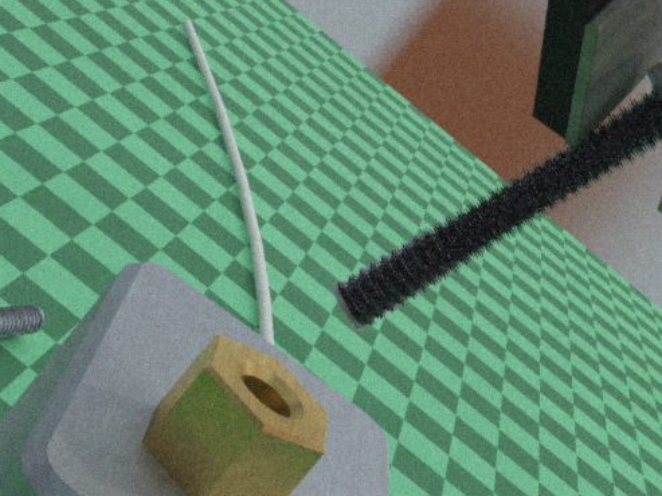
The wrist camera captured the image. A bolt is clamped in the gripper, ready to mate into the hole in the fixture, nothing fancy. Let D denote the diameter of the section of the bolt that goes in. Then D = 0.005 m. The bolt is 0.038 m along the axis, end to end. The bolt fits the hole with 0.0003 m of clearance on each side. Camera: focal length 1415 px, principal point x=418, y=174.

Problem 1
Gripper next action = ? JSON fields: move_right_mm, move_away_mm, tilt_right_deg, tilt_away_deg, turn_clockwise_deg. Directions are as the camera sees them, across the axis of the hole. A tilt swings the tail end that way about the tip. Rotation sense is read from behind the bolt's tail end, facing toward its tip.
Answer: {"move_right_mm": -0.4, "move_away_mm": 1.4, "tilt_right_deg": -18, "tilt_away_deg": -7, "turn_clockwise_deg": 0}
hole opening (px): x=271, y=390
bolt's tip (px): x=346, y=309
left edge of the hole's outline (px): x=247, y=369
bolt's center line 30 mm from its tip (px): x=641, y=126
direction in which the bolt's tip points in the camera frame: [-0.85, 0.53, 0.07]
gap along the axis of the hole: 10.7 mm
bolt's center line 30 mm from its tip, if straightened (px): x=570, y=44
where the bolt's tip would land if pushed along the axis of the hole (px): x=271, y=397
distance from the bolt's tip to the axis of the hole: 1.4 mm
